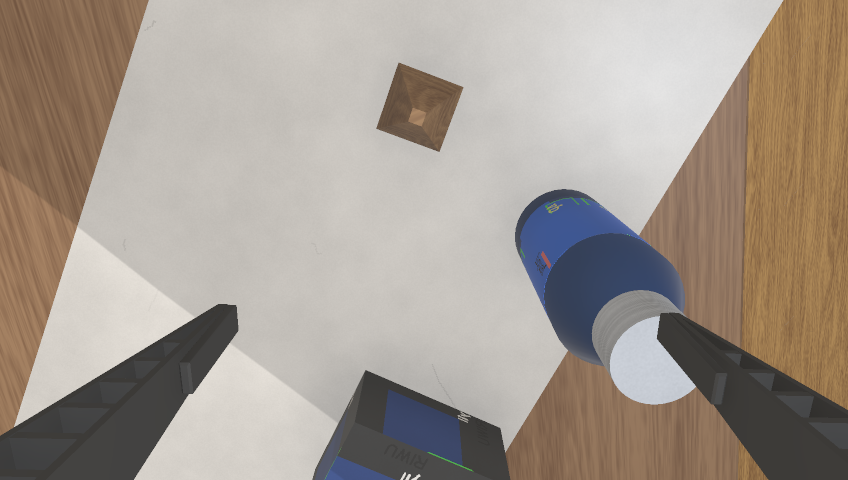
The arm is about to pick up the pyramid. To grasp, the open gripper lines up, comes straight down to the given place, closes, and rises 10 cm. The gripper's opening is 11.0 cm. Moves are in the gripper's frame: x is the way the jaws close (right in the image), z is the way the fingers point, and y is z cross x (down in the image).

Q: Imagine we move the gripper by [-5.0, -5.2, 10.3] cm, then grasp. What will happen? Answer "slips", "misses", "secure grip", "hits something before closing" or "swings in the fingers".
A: secure grip

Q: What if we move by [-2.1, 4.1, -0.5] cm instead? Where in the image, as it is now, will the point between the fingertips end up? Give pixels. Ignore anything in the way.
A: [368, 464]

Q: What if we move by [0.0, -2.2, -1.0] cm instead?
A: [451, 252]

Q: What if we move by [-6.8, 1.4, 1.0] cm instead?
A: [208, 348]

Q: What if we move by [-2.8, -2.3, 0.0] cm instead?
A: [338, 237]

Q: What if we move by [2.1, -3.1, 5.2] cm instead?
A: [508, 169]

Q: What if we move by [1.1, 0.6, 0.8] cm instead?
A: [484, 329]

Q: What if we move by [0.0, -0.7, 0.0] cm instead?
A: [448, 297]

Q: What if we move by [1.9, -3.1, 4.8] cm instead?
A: [504, 174]
